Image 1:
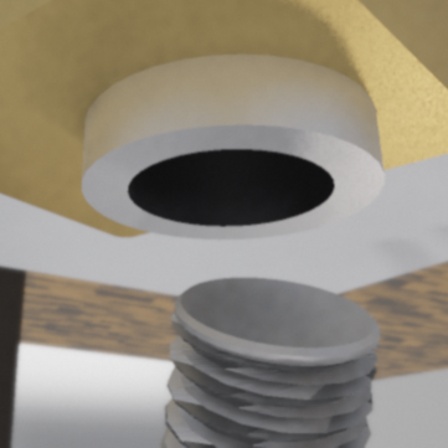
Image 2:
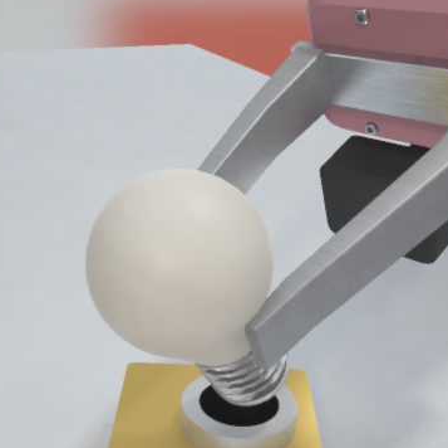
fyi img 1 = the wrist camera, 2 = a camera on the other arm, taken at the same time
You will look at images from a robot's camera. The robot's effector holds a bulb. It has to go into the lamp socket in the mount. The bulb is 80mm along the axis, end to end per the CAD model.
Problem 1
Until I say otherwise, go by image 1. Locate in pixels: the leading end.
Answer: (275, 308)
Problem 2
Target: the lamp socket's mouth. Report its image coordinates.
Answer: (229, 192)
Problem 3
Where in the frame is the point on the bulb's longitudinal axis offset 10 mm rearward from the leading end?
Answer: (267, 383)
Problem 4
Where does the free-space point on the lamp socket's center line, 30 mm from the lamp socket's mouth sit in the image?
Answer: (238, 436)
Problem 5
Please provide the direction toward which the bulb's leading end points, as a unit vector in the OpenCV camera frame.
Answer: [0.07, -0.99, -0.16]
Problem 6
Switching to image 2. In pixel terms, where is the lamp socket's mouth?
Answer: (238, 401)
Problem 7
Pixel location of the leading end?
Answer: (252, 372)
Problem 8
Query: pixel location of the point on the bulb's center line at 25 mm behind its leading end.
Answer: (222, 329)
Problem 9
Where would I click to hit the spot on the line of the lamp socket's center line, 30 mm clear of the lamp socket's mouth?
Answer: (244, 323)
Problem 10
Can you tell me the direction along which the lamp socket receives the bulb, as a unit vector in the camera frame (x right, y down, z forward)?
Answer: [0.01, 0.87, 0.49]
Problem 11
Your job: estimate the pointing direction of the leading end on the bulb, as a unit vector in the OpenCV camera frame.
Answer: [0.45, 0.55, 0.71]
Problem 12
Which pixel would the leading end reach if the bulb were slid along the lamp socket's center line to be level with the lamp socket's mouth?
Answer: (249, 409)
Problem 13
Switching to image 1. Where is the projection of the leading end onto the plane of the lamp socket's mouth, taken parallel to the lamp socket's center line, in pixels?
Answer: (268, 196)
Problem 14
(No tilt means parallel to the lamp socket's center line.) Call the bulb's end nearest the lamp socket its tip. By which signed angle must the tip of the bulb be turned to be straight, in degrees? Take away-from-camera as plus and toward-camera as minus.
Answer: +33°
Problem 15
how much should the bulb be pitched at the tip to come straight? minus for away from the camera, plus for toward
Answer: -33°
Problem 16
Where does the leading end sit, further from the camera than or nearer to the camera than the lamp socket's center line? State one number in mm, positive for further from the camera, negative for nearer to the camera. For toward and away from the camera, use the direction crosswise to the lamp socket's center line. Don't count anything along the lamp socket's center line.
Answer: 1.8
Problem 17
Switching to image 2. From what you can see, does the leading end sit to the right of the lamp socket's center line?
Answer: yes
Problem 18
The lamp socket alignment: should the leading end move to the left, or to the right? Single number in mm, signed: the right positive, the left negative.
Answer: -3.6
